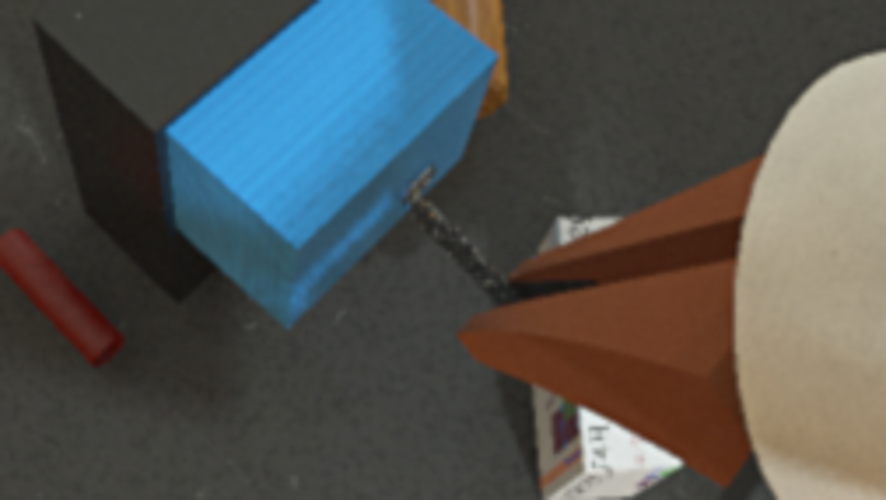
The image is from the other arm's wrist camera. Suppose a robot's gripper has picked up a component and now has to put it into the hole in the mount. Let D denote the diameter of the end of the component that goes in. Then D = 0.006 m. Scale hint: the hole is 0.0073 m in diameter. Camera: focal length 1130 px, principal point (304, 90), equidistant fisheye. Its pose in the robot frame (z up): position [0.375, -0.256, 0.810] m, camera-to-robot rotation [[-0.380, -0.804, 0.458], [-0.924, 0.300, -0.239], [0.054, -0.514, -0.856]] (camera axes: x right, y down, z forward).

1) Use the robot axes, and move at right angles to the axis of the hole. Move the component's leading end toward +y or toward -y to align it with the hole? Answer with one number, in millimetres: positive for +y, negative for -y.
-4
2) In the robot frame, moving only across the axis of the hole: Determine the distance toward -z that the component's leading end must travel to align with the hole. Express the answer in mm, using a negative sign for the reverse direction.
0
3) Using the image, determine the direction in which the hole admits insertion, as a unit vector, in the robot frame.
[0.91, 0.41, 0.00]
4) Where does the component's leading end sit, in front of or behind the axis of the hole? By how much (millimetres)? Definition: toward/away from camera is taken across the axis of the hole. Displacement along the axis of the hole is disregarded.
Can't tell exactly from this view: somewhere between 7 mm in front and 11 mm behind. I'd look again from closer, or from another side.
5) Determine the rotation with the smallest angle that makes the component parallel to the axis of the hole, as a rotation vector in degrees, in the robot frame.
[-1, 1, 5]
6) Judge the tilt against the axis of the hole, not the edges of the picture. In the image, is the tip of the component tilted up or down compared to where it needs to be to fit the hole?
up
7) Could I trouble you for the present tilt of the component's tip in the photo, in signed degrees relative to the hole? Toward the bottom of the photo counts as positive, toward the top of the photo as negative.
-5°
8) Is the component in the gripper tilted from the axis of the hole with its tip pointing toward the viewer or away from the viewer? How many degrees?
Unclear from this view: probably between 19 degrees toward and 12 degrees away. A closer look or another angle would help.
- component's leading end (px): (413, 201)
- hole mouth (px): (420, 186)
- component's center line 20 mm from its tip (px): (472, 262)
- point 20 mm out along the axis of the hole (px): (484, 241)
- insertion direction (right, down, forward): [-0.73, -0.61, 0.32]
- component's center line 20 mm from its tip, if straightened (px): (478, 256)
